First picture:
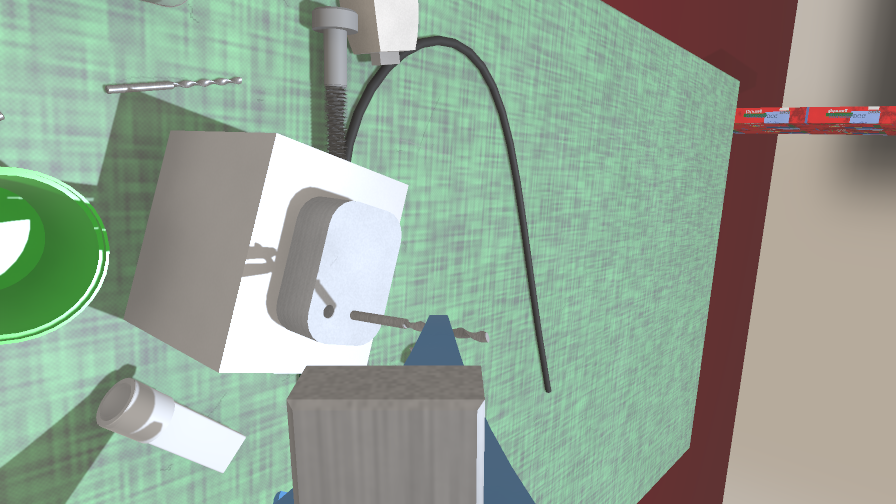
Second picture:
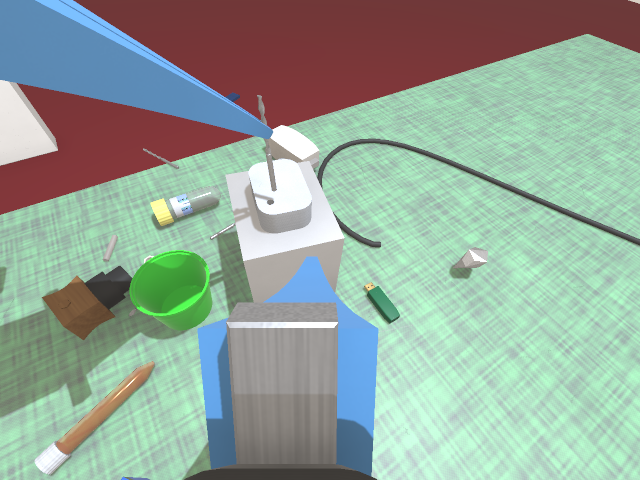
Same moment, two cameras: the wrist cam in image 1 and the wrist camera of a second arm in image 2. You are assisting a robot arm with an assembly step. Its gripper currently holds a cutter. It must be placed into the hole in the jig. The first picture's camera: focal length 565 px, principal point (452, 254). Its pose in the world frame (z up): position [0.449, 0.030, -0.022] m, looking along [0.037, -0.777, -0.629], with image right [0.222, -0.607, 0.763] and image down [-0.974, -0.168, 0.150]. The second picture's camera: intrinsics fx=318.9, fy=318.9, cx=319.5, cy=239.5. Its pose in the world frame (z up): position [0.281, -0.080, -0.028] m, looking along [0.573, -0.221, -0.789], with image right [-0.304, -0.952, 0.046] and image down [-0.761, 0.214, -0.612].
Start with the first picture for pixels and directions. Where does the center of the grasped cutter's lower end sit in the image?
(352, 315)
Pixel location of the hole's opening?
(329, 311)
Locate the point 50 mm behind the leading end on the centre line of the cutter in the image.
(464, 333)
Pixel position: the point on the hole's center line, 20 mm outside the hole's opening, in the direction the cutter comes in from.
(367, 324)
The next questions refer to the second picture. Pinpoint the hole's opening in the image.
(270, 201)
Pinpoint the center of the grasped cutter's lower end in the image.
(274, 190)
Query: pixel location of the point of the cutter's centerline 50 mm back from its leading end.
(261, 112)
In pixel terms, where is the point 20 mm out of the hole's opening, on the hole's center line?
(267, 178)
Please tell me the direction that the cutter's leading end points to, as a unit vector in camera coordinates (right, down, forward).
[0.02, 0.68, 0.73]
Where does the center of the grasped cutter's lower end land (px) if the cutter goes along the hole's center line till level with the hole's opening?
(275, 199)
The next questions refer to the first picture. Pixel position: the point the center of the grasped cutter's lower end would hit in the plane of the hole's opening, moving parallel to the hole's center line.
(337, 309)
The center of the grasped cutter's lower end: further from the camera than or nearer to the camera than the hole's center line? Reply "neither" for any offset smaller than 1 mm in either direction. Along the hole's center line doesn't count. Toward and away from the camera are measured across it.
Further
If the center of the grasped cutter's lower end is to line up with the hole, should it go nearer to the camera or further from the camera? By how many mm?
Nearer, 3.2 mm
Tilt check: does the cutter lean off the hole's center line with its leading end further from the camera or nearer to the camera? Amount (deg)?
Further, 3°
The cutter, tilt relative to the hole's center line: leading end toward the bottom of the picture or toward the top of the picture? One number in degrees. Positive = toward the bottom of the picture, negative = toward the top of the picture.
6
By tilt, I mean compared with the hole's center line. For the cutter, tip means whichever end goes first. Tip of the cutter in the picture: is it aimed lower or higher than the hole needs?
lower
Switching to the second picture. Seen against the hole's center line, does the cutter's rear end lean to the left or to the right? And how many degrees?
Left, 3°
